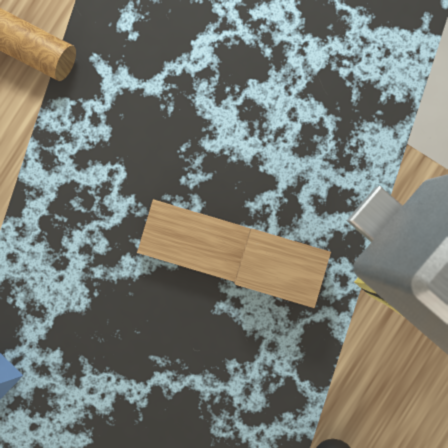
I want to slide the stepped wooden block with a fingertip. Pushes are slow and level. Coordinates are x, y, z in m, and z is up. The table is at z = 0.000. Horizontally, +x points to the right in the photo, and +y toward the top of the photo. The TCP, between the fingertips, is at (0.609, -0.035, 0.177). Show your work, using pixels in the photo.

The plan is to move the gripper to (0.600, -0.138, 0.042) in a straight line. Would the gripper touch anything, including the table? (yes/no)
Path of the gripper's tip: (374, 276) to (315, 387)
Height above the table: 0.177 m to 0.042 m
Nothing is in the way.
Answer: no
